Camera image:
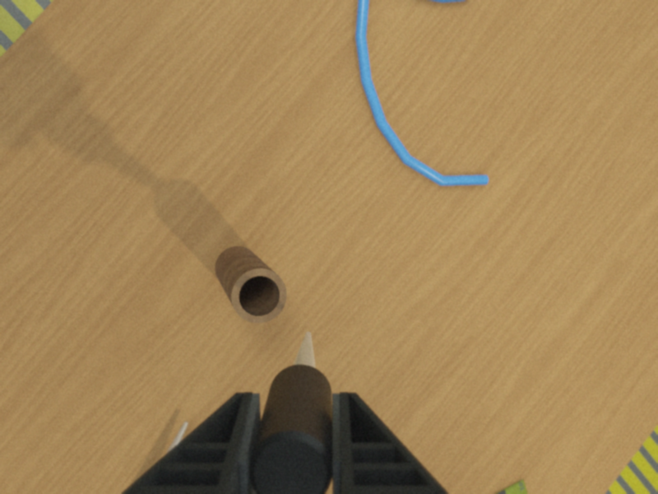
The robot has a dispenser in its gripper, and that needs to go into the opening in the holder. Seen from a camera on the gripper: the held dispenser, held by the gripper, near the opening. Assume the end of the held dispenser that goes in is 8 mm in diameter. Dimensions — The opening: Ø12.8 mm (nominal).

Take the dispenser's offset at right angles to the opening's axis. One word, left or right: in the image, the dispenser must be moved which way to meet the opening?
left

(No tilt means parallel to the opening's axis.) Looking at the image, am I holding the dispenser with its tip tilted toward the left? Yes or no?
No

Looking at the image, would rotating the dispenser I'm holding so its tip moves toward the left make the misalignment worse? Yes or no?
No

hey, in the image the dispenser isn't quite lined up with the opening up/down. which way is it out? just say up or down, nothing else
down

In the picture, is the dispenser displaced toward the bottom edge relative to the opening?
Yes
